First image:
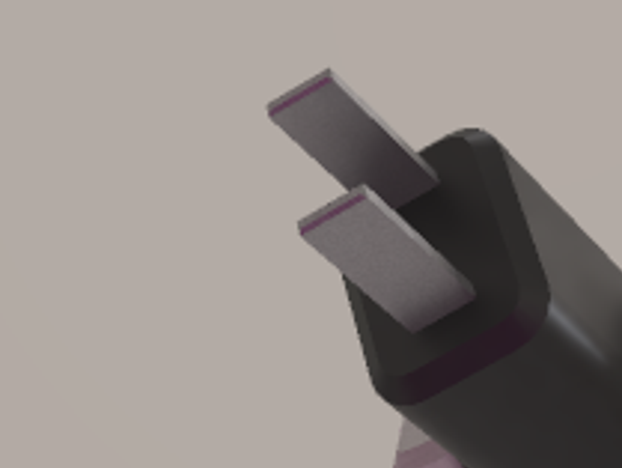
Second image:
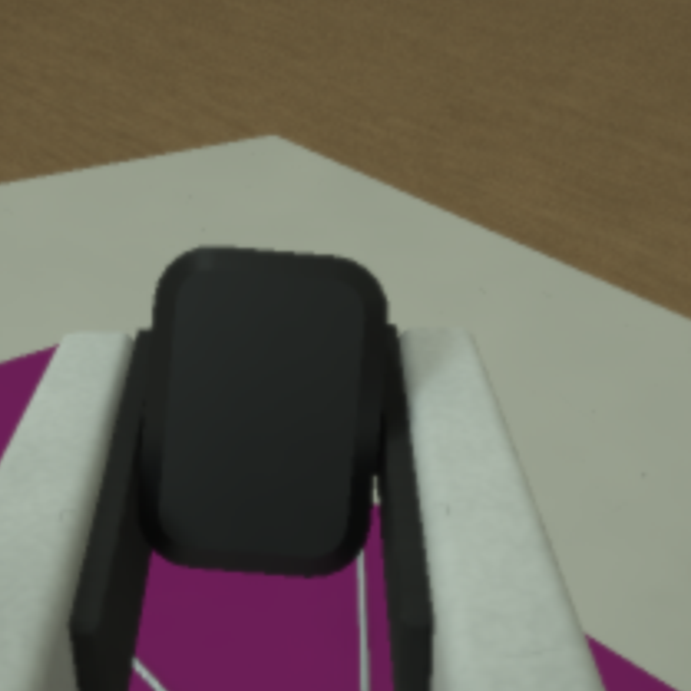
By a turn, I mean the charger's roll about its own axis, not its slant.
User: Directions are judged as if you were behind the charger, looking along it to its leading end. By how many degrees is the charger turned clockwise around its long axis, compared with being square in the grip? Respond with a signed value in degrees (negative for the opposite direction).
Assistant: 6
